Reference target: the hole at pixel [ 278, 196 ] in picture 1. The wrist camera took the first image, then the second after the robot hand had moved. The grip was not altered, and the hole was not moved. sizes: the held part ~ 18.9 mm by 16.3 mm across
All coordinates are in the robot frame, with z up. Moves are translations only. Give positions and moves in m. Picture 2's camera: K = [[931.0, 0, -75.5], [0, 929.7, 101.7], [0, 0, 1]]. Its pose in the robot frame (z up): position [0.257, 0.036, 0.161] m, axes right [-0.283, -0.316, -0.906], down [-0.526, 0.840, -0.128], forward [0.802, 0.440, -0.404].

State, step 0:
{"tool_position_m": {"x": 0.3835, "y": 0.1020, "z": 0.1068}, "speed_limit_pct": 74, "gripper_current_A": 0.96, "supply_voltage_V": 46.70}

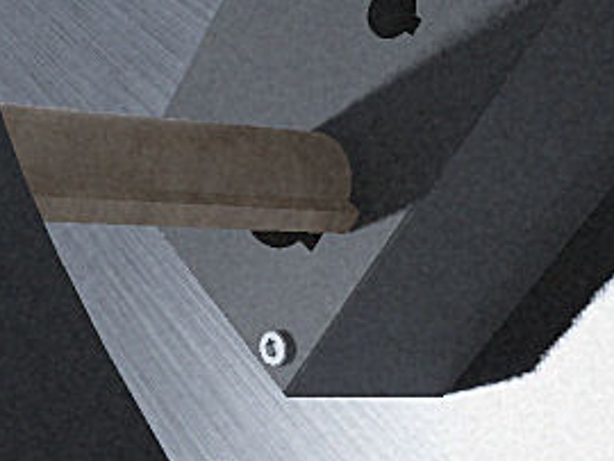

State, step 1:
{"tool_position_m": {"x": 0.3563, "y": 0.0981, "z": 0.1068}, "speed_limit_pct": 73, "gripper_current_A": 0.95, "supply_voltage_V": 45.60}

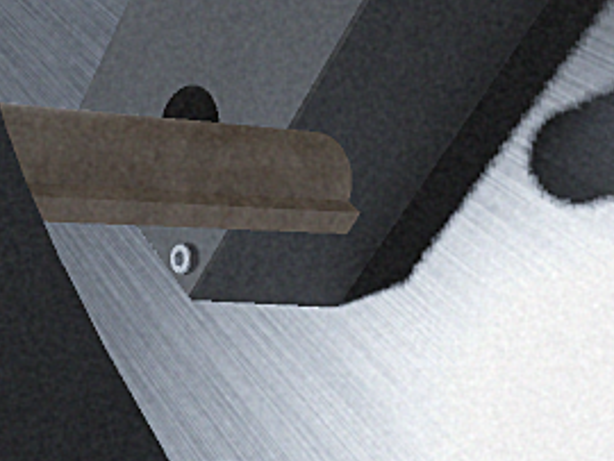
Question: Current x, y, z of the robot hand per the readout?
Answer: {"x": 0.3563, "y": 0.0981, "z": 0.1068}
